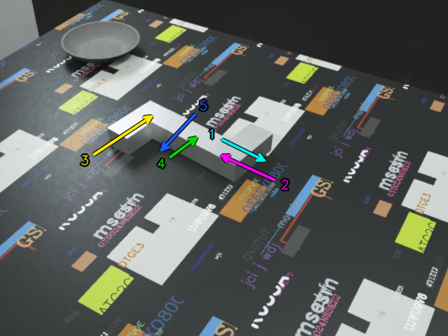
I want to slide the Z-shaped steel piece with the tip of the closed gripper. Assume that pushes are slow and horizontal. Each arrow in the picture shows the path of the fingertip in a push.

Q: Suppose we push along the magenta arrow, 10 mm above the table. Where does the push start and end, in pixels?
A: From (274, 179) to (222, 155)

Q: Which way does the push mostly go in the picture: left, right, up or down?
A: left

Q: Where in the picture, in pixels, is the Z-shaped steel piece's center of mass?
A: (189, 139)

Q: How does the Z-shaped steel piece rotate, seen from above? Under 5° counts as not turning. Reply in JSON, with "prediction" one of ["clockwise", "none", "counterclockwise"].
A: {"prediction": "none"}
